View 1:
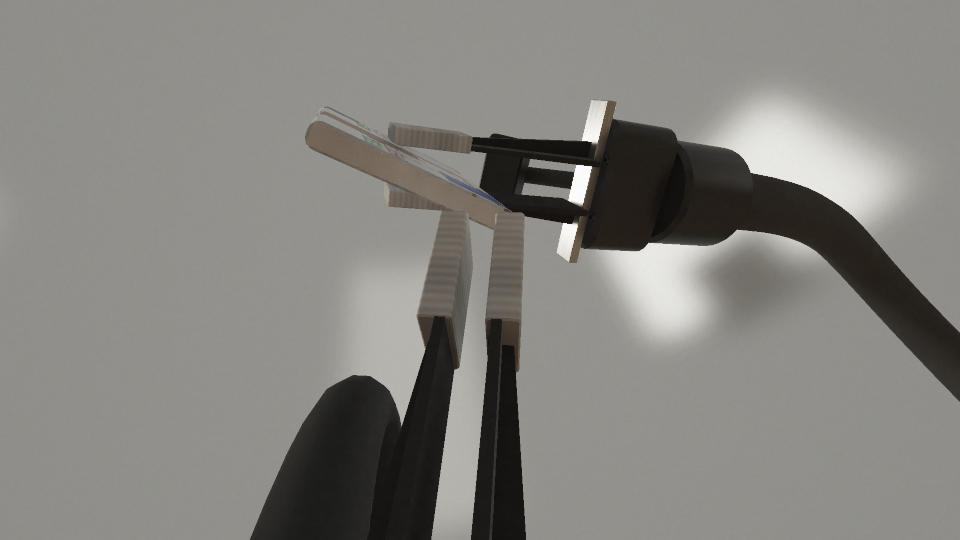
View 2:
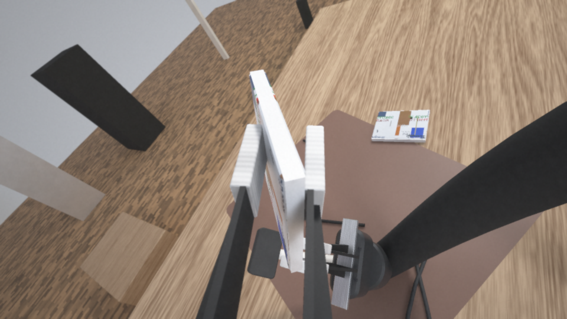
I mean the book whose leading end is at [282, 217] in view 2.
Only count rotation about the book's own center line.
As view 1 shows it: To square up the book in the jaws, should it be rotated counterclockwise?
Yes
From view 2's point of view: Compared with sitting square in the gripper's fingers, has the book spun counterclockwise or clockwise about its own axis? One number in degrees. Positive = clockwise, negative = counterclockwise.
-19.2
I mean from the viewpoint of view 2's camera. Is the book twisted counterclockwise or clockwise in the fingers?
Counterclockwise
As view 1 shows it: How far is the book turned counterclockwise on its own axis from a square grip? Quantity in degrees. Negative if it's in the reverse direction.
-19.2
